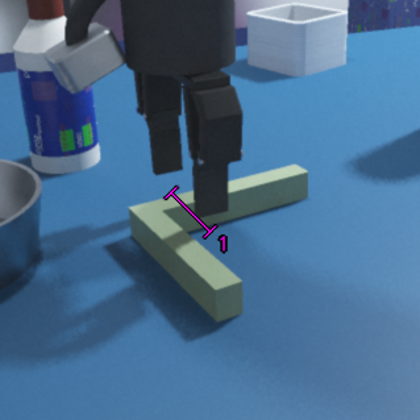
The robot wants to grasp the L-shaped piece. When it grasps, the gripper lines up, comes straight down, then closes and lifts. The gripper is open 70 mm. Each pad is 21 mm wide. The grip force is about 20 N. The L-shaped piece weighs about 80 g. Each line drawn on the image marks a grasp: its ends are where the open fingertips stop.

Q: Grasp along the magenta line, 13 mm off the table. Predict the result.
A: It's held firmly, and lifts cleanly.
